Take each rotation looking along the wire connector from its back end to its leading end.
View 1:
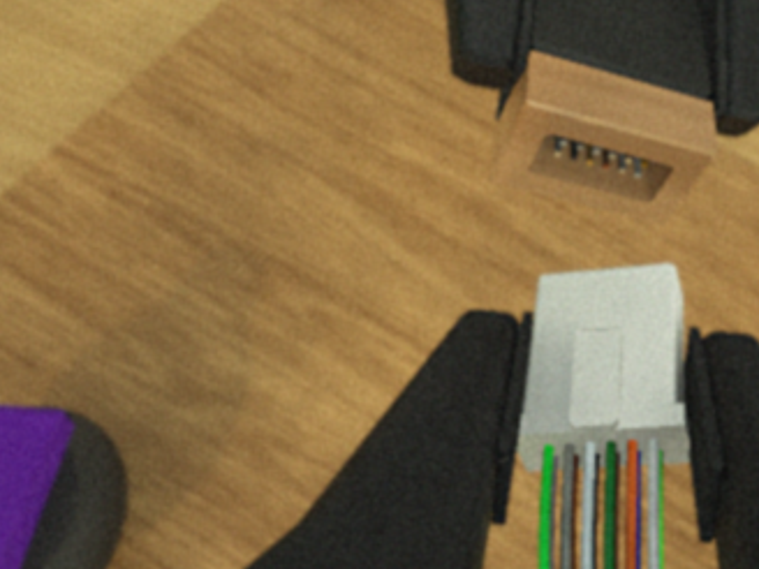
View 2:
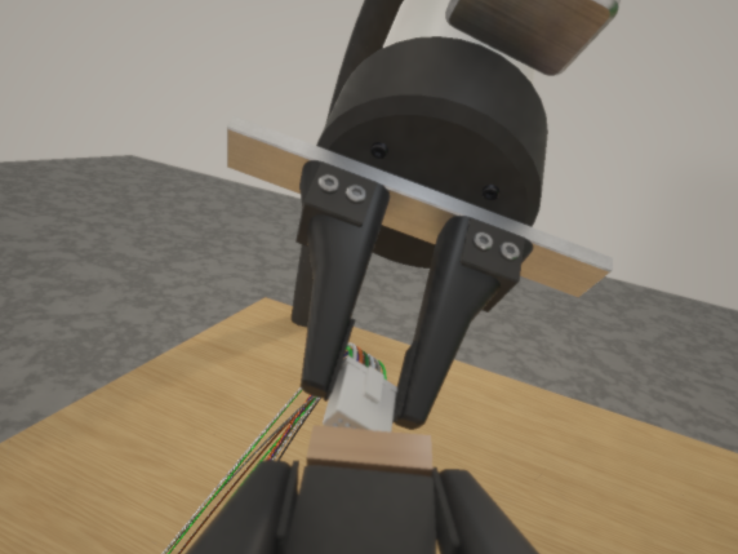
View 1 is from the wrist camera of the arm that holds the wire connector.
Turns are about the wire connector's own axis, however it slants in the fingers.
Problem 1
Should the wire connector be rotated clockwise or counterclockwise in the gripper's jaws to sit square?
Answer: Clockwise
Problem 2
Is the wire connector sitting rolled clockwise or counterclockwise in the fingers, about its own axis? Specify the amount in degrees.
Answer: Counterclockwise, 17°
